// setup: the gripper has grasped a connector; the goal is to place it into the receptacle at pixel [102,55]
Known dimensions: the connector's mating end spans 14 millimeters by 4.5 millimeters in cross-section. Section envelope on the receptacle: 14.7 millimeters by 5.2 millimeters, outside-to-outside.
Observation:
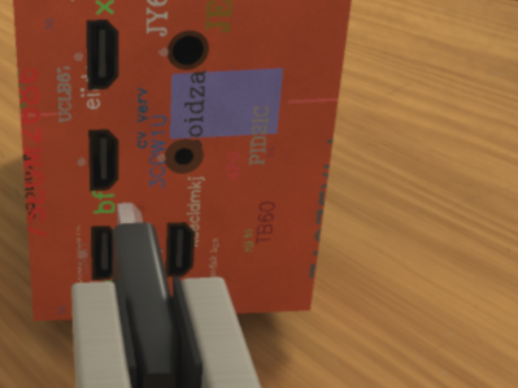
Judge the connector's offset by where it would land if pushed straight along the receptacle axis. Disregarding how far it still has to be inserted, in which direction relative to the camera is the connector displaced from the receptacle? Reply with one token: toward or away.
away
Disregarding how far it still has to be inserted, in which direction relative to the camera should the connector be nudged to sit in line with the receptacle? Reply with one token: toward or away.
toward
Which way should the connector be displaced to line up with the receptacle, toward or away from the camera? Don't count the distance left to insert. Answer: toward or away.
toward
